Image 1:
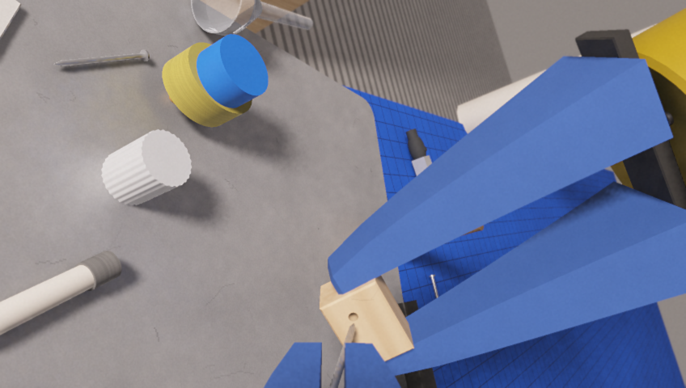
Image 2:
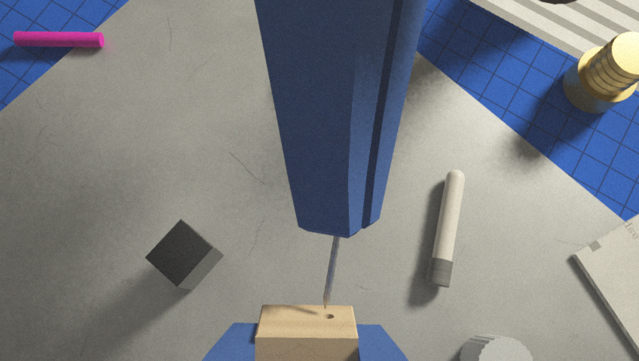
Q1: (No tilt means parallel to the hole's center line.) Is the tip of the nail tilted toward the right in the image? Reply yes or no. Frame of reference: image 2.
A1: no
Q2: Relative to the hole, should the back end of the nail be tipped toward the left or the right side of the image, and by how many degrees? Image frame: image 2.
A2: Toward the left side, 8 degrees
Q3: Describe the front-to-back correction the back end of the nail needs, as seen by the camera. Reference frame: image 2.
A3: Leaning toward the camera
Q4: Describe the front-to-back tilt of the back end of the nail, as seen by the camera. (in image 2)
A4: Leaning away from the camera
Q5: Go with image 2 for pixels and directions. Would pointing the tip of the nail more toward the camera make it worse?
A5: Yes
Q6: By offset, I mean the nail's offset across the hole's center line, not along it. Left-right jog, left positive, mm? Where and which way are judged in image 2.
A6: -1.3 mm
